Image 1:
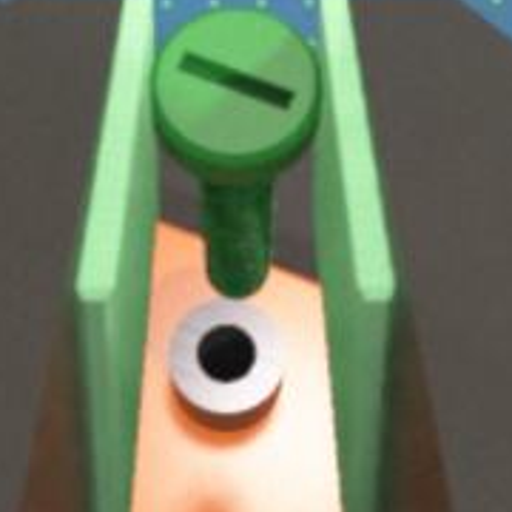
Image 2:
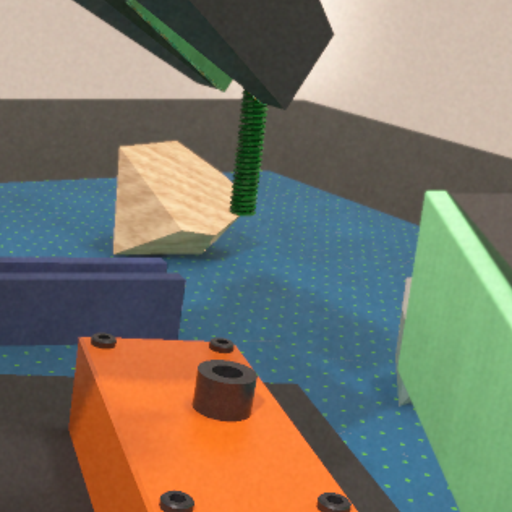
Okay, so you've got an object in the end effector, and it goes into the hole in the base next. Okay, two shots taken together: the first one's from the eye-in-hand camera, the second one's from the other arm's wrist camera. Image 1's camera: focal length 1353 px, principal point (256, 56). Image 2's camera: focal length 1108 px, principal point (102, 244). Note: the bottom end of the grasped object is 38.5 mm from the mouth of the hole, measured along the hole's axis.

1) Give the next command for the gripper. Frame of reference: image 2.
Tilt the object's top 2.2 degrees right, pivoting on its lower end. Move the object 2.1 mm right and 3.7 mm away from the camera. Then slide it straight in.
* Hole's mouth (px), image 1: (226, 353)
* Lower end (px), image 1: (237, 270)
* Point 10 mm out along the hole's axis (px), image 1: (225, 326)
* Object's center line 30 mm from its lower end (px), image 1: (236, 140)
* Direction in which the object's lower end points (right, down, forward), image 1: [-0.01, 0.45, 0.89]
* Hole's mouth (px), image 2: (227, 371)
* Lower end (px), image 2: (242, 212)
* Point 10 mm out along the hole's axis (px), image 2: (233, 331)
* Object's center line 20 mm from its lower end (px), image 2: (252, 122)
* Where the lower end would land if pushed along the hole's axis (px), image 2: (217, 376)
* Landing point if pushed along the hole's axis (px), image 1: (237, 387)
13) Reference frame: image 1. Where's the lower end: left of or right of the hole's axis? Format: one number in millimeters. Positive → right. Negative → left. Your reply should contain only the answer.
+1.2
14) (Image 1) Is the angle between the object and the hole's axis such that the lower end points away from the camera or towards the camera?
Away
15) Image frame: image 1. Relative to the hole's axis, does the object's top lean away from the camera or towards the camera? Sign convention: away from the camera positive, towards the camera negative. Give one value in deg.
-2.8
